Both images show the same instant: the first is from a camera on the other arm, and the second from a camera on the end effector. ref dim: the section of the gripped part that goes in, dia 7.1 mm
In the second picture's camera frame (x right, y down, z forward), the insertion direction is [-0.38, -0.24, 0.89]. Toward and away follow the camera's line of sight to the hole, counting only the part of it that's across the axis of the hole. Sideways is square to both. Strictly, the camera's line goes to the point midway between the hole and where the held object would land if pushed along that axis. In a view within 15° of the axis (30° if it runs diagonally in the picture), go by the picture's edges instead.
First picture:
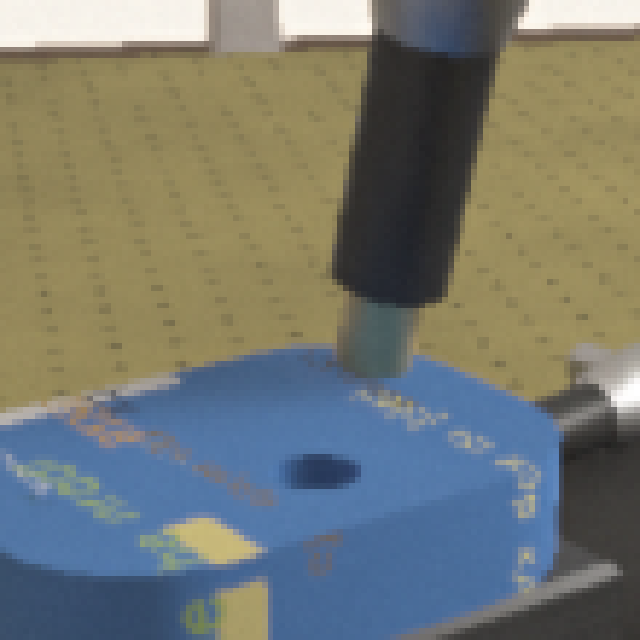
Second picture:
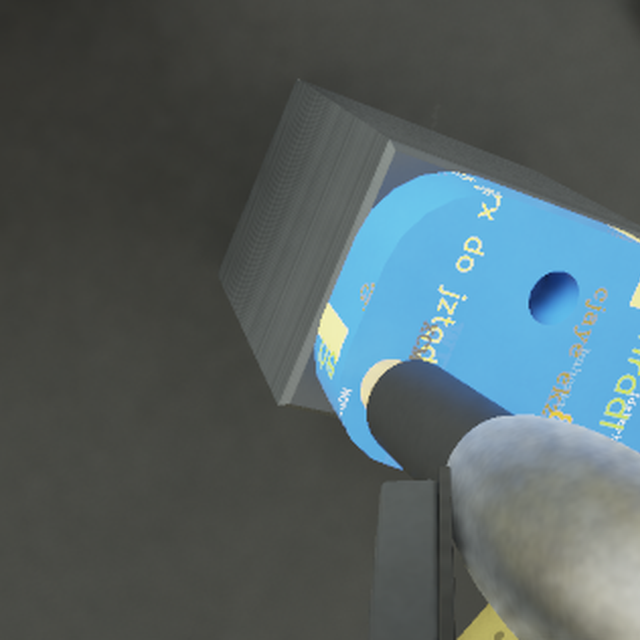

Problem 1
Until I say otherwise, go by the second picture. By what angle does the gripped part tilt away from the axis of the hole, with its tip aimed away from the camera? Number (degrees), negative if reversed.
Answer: 9

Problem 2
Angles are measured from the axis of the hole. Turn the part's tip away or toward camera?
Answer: toward

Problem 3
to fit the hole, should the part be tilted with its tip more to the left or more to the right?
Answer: right

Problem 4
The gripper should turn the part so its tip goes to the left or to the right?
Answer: So the tip goes to the right.

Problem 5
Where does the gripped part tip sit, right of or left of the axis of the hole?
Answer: Left
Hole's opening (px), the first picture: [316, 471]
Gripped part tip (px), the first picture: [372, 361]
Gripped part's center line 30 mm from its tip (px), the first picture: [437, 35]
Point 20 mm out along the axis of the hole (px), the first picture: [312, 226]
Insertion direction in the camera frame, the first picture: [-0.01, 0.89, 0.46]
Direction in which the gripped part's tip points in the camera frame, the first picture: [-0.19, 0.82, 0.55]
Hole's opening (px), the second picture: [554, 298]
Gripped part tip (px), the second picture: [388, 387]
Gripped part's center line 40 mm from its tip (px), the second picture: [556, 523]
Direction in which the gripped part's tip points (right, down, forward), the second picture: [-0.38, -0.03, 0.92]
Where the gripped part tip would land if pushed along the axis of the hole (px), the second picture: [385, 384]
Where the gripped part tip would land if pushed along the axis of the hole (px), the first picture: [372, 370]
